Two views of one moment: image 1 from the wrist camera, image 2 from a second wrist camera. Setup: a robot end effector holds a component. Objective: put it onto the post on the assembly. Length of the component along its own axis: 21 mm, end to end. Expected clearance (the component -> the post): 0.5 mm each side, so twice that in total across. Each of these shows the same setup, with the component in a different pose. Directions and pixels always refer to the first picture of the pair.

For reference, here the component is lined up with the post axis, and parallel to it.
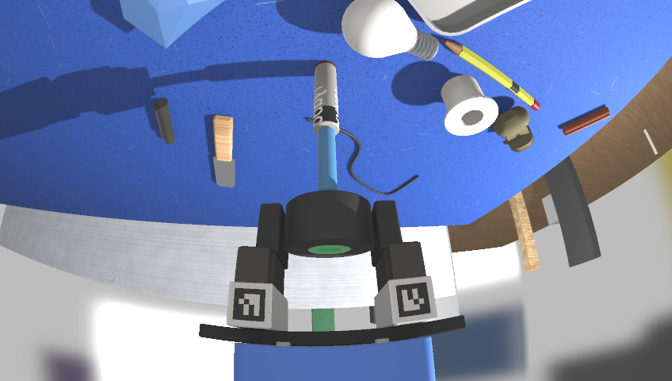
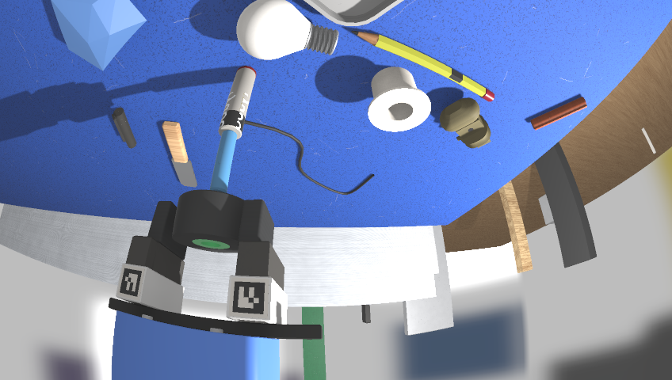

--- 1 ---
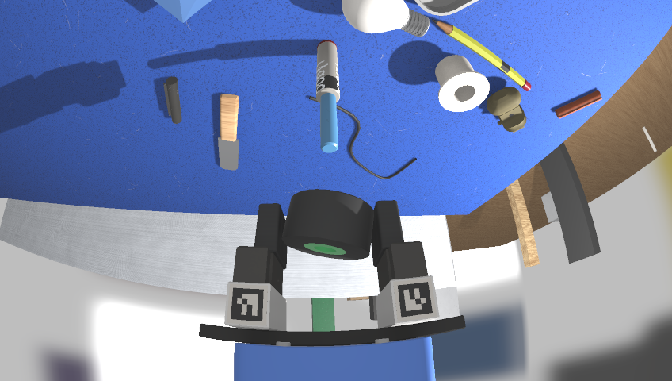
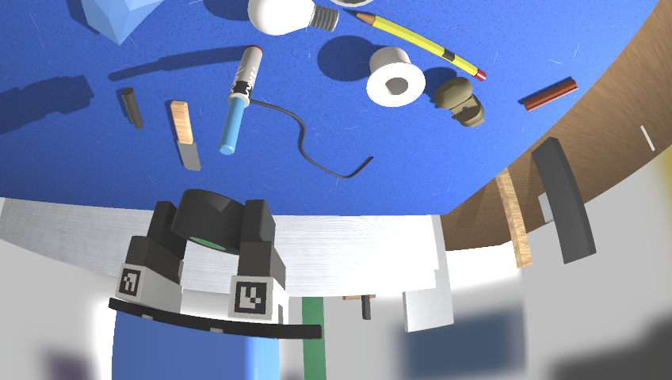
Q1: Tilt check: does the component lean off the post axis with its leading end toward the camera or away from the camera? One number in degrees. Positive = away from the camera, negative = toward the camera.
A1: 0

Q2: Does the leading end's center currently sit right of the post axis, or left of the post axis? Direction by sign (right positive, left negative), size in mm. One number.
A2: +0.6

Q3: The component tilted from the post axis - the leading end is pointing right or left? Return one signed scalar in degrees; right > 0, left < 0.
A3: +11
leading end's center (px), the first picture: (332, 207)
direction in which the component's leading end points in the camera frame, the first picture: [0.16, -0.89, 0.43]
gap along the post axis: 32.9 mm
